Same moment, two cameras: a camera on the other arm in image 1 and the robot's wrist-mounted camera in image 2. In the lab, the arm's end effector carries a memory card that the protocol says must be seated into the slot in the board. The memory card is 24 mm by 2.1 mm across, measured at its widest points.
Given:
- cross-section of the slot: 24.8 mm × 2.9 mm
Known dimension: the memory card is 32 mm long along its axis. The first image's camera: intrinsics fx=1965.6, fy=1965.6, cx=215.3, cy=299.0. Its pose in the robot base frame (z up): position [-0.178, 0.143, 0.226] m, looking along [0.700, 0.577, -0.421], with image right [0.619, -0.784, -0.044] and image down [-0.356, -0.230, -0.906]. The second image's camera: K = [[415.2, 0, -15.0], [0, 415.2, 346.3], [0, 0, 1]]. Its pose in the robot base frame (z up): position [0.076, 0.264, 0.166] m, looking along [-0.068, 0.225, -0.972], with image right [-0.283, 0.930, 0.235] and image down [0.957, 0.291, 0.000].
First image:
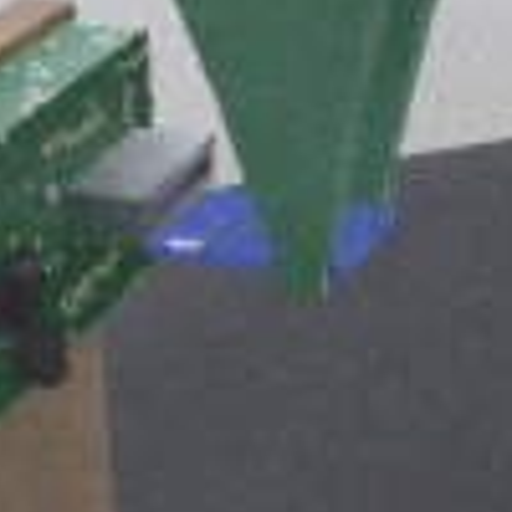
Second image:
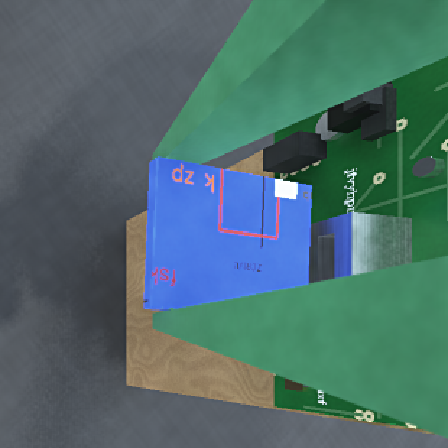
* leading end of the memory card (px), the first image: (178, 220)
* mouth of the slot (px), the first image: (181, 189)
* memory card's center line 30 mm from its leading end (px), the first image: (356, 241)
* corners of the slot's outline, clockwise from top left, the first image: (150, 209), (208, 154), (209, 170), (151, 226)
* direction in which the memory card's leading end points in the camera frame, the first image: [-0.91, -0.12, 0.40]
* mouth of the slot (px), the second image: (326, 304)
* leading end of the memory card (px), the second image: (304, 254)
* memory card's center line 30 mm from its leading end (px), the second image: (160, 235)
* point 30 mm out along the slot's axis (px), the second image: (181, 299)
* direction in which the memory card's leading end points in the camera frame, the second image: [0.97, 0.05, 0.25]
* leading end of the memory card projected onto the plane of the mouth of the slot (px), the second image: (318, 255)
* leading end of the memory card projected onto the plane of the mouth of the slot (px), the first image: (159, 218)
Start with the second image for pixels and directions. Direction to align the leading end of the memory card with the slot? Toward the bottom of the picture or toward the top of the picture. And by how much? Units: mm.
down, 9 mm
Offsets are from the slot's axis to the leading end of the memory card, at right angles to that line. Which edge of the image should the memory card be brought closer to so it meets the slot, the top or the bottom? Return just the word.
bottom
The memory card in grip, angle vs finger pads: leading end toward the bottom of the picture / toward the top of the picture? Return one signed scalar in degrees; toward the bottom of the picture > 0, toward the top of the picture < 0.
3
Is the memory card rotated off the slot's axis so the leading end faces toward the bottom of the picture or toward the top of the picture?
down
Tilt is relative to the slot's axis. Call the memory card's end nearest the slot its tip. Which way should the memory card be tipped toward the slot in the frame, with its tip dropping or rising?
rising
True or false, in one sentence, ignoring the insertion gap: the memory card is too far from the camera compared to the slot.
True, it is too far from the camera.
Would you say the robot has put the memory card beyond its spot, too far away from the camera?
Yes
